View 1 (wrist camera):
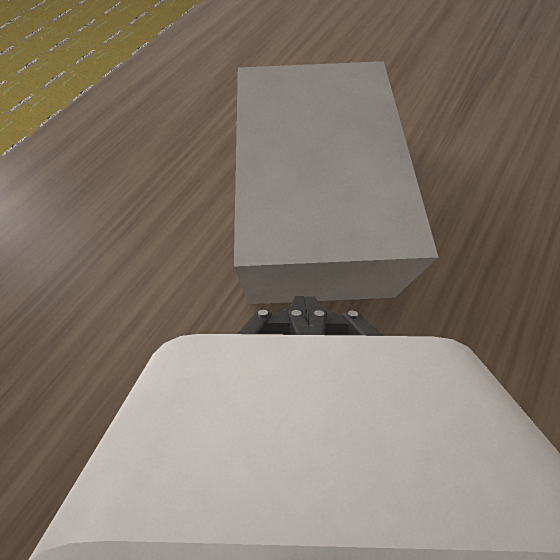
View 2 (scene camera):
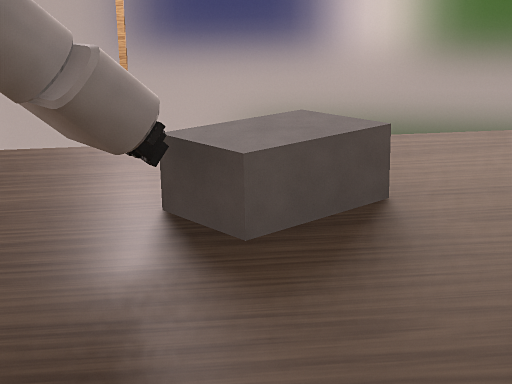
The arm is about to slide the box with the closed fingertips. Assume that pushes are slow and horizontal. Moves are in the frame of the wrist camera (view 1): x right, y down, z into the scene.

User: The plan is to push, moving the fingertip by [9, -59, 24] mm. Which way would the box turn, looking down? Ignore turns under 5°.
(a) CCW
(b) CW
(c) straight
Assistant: c

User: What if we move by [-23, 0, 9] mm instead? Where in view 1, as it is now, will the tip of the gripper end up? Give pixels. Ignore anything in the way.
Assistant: [261, 310]

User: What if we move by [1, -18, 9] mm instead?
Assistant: [304, 277]

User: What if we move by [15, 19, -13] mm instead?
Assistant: [337, 353]

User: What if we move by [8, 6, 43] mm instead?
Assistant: [311, 313]
